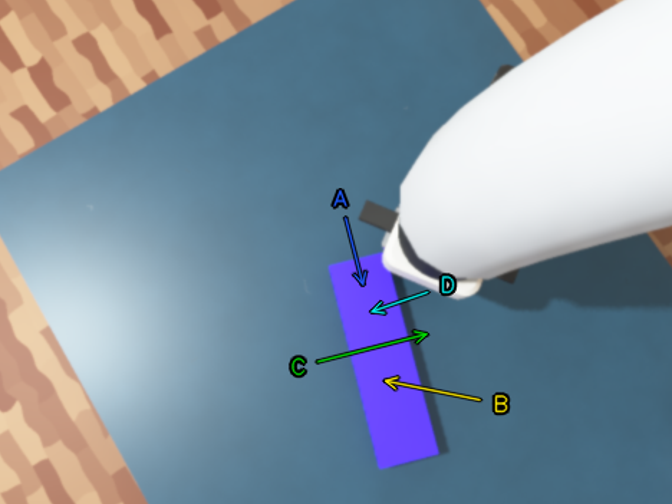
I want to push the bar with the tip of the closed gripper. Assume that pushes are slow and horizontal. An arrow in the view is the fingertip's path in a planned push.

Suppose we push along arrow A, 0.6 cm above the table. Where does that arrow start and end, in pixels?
From (345, 217) to (362, 284)

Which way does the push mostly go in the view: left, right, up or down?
down

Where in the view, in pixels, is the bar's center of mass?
(381, 357)

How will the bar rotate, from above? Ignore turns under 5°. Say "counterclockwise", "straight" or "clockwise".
straight
